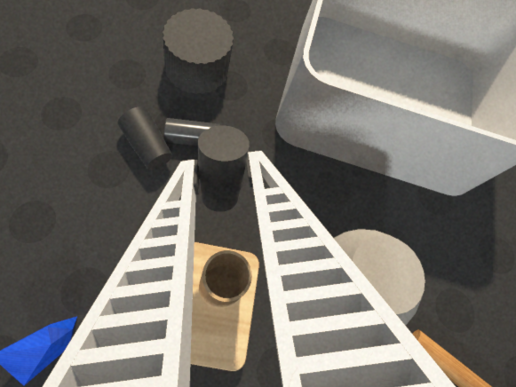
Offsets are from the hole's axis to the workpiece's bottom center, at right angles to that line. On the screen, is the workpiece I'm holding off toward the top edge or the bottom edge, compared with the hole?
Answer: top

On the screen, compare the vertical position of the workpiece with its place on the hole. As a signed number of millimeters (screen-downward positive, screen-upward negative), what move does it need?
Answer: +30 mm

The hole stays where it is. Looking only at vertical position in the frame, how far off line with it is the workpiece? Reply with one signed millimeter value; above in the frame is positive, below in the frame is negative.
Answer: +30 mm

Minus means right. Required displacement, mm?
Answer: -5 mm

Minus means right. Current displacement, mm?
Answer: 5 mm

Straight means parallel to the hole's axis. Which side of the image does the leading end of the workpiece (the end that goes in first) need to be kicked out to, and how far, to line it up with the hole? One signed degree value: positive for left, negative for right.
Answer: 3°

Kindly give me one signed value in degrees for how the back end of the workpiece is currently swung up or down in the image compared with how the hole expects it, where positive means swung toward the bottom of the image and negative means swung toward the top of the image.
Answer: -20°

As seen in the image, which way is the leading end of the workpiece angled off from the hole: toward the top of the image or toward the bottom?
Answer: bottom

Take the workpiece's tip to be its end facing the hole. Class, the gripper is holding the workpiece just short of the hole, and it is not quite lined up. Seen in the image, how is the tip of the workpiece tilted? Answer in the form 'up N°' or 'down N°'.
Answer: down 20°
